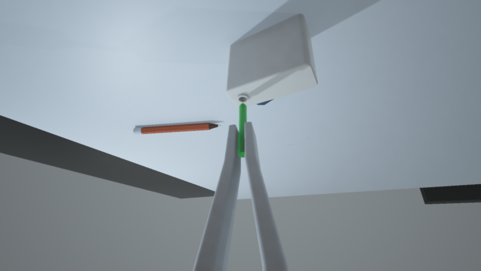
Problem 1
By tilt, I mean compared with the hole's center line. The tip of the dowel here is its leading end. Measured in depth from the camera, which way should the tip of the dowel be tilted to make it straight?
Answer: Toward the camera
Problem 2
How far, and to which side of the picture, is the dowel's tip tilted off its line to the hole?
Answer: 1.6° to the left
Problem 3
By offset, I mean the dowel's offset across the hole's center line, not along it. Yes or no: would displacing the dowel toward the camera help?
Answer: Yes
